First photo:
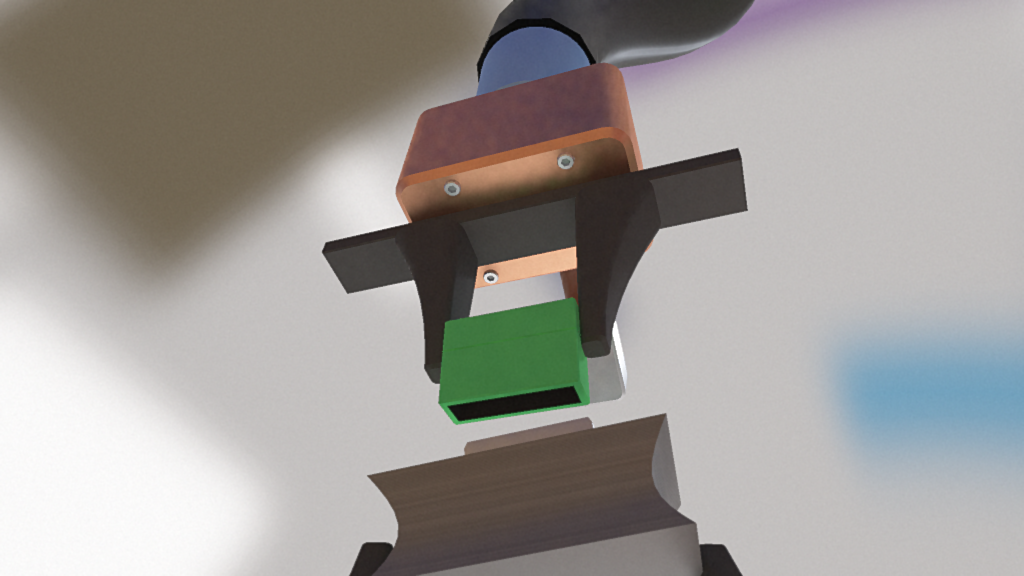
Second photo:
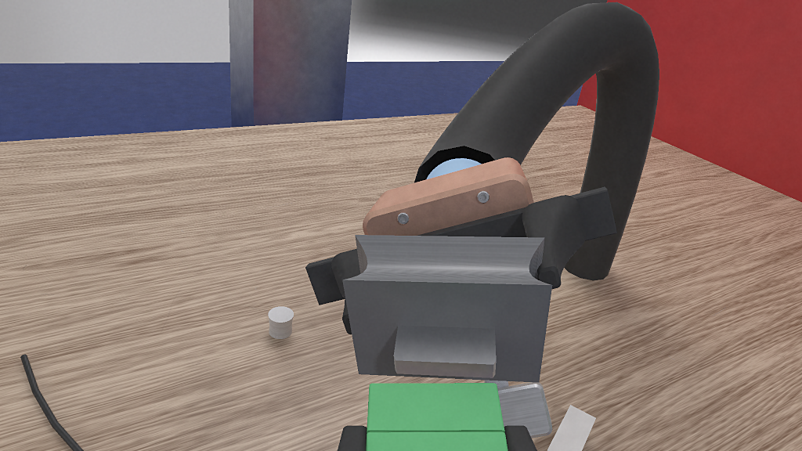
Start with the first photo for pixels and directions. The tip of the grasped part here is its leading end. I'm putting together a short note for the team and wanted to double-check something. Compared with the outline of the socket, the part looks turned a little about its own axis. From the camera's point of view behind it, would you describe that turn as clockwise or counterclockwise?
Clockwise
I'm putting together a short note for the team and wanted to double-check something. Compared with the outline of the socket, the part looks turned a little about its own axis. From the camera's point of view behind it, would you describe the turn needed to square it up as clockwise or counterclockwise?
Counterclockwise
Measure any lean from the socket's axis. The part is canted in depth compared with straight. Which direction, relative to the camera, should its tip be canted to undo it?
Toward the camera
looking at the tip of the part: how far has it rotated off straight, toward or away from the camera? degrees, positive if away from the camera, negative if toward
+2°
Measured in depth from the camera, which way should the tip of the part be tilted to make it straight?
Toward the camera
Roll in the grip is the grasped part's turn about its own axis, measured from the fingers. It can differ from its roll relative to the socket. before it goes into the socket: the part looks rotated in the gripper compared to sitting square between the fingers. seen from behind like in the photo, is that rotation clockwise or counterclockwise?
counterclockwise
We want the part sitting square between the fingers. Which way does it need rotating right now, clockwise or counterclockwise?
It needs rotating clockwise, by 15°.
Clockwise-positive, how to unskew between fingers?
+15°
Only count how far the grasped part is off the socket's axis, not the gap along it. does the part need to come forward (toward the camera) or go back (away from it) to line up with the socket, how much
back, 1 mm
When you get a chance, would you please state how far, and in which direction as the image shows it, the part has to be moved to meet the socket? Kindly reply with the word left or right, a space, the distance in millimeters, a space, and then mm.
left 4 mm
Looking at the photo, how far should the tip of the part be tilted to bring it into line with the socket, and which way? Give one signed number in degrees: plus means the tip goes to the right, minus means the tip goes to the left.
6°
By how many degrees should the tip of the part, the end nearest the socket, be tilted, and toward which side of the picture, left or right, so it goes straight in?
6° to the right
